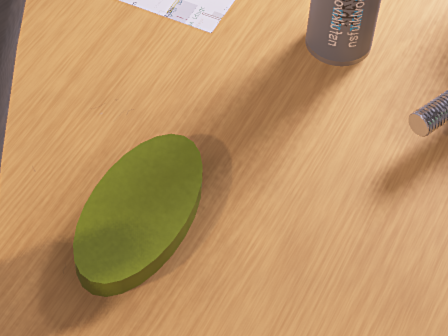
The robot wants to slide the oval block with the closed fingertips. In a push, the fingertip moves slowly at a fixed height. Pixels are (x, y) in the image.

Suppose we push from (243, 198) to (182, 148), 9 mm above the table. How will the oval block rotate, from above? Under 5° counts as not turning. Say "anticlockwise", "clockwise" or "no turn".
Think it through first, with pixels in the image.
In the image, it goes mostly left.
The center of mass is at (140, 211).
The push's line passes above the center of mass.
Pushing left, above the center of mass, turns it counterclockwise.
Answer: anticlockwise
